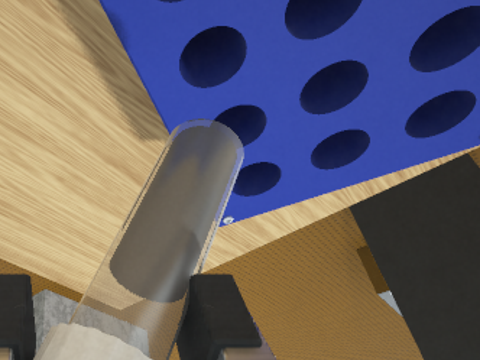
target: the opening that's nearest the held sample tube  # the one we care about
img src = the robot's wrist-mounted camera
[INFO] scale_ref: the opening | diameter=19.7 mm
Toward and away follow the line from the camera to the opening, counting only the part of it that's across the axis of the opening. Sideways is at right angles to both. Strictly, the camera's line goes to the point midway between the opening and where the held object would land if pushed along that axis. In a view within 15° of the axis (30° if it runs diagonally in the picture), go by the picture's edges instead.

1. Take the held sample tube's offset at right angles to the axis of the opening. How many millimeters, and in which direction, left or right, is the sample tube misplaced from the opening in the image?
8 mm, left
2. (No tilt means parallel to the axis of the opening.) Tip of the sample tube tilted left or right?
Right
